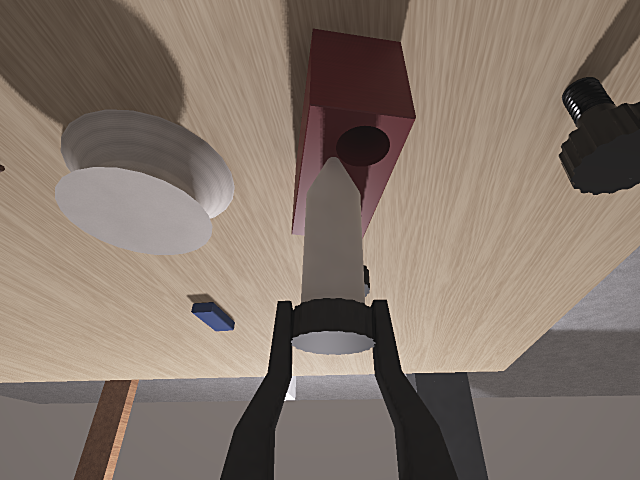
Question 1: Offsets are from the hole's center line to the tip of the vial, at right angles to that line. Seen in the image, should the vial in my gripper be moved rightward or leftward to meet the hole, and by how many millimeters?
Rightward, 11.6 mm
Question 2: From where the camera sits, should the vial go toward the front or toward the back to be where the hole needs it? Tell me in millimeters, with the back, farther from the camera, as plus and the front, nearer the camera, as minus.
-2.0 mm
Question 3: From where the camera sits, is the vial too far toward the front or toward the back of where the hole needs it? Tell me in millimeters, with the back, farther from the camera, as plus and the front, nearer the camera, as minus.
+2.0 mm
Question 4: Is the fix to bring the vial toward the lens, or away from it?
Toward the lens, 2.0 mm.
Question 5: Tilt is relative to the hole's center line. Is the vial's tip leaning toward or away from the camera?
It's leaning toward the camera.
